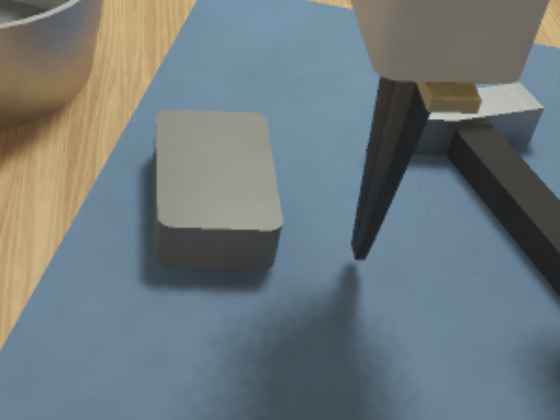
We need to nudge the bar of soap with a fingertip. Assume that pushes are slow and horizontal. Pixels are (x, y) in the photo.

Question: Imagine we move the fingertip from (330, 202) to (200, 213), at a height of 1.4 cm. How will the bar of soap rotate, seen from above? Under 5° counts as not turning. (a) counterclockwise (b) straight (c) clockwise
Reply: c
